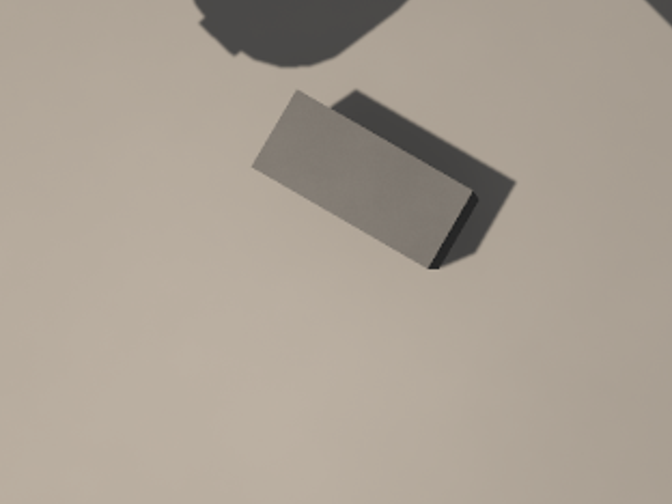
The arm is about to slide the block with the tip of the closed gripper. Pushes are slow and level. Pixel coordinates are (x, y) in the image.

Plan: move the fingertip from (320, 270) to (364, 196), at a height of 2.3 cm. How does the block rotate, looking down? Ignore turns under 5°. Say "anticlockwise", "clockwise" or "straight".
straight
